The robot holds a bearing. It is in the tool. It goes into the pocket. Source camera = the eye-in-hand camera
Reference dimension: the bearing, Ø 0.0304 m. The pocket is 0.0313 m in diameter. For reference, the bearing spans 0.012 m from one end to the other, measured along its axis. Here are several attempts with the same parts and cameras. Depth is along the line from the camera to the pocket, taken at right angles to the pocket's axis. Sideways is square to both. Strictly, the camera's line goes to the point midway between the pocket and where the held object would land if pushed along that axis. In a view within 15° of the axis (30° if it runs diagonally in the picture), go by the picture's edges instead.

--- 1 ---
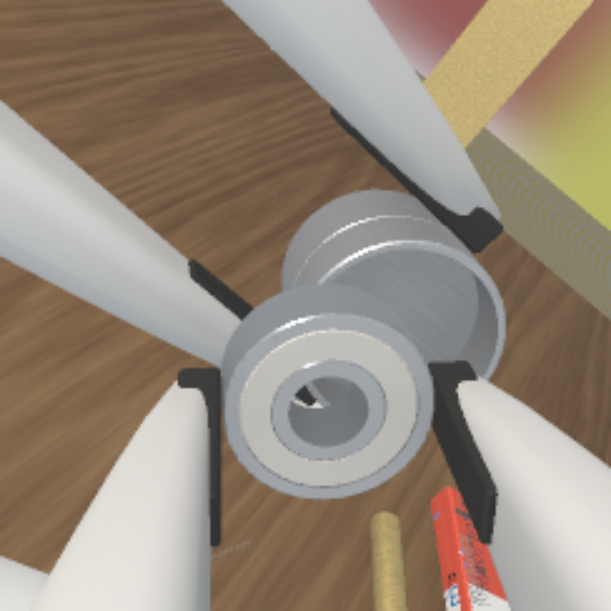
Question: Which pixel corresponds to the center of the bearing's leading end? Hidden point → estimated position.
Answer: [317, 375]

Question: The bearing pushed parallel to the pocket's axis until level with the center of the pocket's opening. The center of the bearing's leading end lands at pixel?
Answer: [311, 352]

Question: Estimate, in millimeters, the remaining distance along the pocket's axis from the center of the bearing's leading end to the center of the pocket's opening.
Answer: 8.6 mm

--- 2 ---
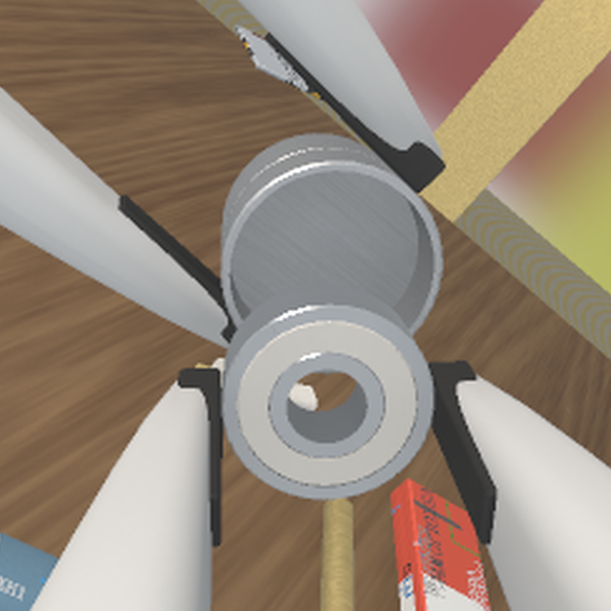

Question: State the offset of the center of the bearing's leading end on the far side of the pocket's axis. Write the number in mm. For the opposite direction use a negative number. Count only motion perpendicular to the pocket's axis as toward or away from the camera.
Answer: 14.2

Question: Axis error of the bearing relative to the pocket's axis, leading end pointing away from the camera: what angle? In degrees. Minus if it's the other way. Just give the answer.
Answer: 2

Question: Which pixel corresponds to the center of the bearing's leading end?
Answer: [319, 377]

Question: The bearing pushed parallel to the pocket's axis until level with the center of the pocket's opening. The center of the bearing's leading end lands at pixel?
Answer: [317, 366]

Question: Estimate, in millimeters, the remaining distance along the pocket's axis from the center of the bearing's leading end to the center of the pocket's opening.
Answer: 4.8 mm

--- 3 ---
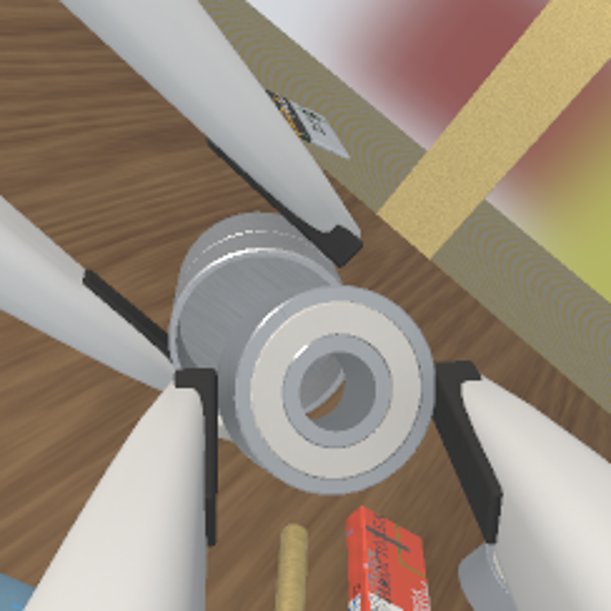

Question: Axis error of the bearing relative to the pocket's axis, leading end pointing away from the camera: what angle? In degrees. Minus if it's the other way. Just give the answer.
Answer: 14

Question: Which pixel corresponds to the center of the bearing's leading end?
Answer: [309, 383]

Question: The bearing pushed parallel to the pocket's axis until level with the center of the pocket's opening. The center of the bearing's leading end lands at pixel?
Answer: [299, 337]

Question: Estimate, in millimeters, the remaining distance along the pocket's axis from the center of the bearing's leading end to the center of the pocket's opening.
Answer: 22.2 mm

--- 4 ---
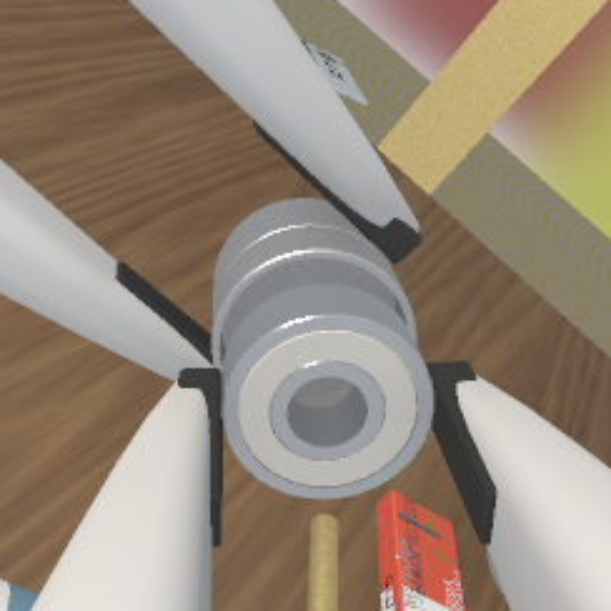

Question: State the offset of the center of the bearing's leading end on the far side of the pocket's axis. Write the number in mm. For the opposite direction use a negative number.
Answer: 0.0

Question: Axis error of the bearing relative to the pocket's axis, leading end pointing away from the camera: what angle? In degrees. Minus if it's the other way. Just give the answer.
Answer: 0

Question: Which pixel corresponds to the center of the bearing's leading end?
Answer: [319, 375]

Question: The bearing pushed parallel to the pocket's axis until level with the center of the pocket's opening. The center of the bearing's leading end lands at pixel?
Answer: [313, 347]

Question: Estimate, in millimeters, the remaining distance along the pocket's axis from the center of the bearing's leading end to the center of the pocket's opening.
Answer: 10.7 mm

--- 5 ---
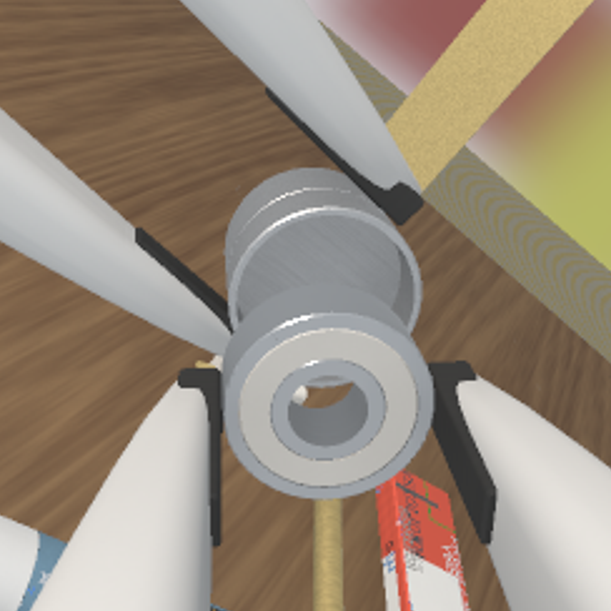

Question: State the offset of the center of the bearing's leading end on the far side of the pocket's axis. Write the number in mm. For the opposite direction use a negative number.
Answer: 2.6

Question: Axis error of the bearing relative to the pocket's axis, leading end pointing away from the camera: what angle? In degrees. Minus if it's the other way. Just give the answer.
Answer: 0

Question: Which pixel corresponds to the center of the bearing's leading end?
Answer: [318, 375]

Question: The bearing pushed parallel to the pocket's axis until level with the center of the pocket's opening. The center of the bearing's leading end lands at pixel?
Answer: [303, 323]

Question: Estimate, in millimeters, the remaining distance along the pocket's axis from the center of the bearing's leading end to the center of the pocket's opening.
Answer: 22.3 mm

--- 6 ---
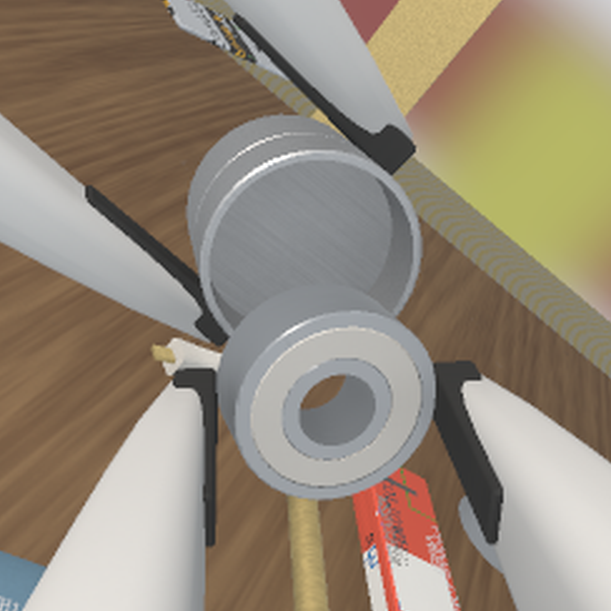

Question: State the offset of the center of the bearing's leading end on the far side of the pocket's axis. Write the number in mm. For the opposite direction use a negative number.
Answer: 15.2

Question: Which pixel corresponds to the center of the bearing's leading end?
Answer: [310, 376]

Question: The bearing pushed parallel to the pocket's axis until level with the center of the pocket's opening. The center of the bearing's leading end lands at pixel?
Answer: [306, 365]

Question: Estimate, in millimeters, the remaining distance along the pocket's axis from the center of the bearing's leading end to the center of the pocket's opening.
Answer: 4.0 mm

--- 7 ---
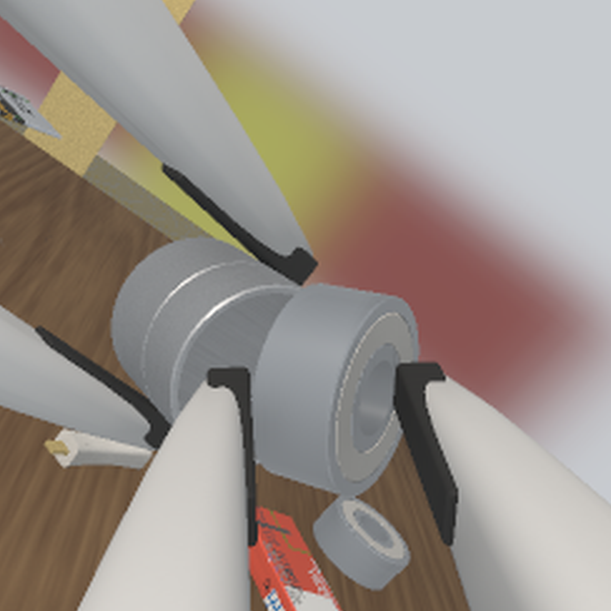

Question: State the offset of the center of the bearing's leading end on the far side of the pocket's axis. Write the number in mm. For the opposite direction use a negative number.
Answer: -4.7

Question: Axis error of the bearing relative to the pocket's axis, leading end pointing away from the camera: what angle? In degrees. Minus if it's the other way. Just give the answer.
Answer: -23

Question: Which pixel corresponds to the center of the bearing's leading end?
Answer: [302, 380]

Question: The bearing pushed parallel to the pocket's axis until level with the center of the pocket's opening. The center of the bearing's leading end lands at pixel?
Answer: [260, 347]

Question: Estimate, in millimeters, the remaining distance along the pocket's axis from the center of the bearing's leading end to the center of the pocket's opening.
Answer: 14.6 mm

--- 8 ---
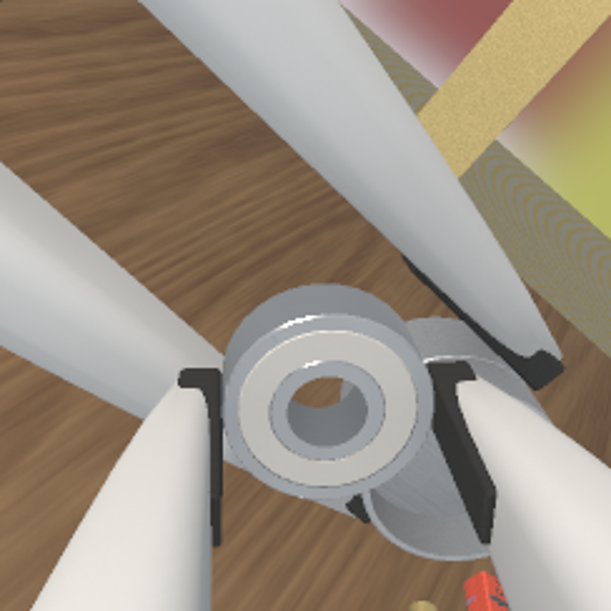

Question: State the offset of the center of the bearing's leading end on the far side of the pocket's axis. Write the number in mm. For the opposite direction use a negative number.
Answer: -29.3

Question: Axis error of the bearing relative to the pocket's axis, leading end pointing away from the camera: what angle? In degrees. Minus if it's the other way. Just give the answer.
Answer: 0

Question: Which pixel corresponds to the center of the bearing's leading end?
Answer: [319, 375]

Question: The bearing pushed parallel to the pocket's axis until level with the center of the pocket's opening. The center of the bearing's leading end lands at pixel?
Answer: [317, 365]

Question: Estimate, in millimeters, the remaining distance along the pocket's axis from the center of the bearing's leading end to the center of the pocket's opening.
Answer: 3.5 mm
